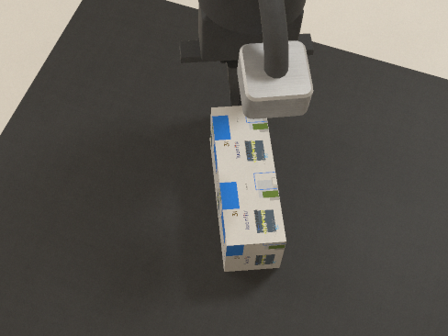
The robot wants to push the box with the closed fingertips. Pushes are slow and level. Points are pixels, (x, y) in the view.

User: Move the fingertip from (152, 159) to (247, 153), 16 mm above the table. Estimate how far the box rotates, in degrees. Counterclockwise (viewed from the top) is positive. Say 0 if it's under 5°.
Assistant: -30
